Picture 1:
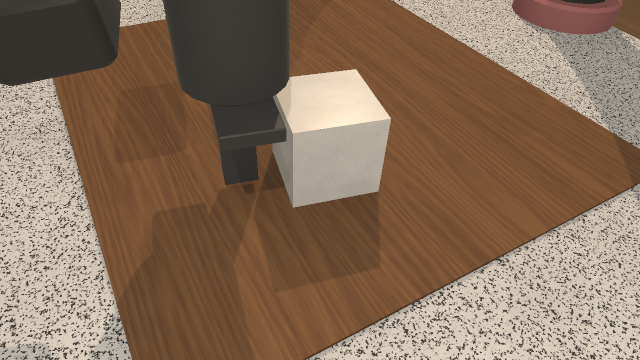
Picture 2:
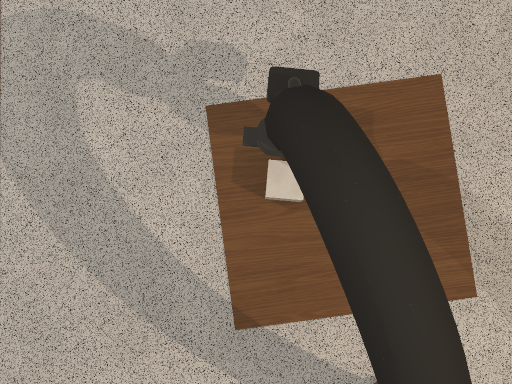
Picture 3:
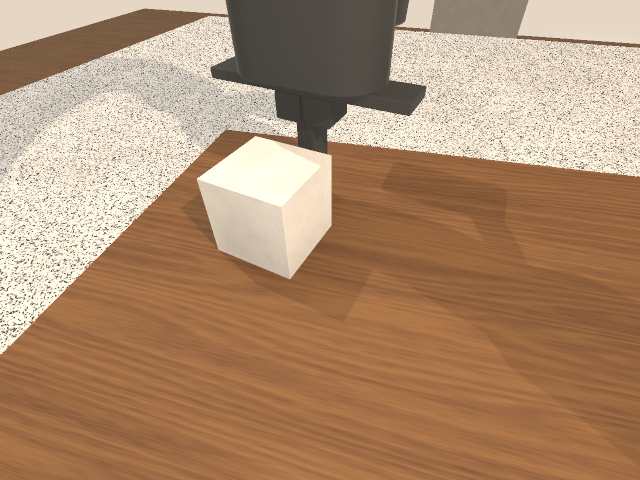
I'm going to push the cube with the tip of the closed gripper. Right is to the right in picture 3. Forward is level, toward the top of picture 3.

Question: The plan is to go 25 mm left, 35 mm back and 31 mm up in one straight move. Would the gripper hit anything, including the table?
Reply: Yes.
